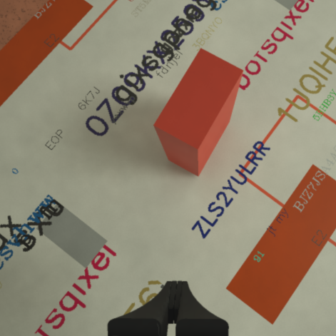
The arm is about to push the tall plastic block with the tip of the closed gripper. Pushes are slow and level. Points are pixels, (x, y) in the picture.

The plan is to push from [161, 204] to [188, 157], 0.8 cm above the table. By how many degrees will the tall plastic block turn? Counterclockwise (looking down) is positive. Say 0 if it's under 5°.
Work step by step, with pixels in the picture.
In the picture, it goes mostly up.
The center of mass is at [199, 123]. Projected to the push's height, it's at [199, 138].
The push's line passes through the center of mass.
Pushing up, through the center of mass, slides it with almost no turn.
Answer: 0
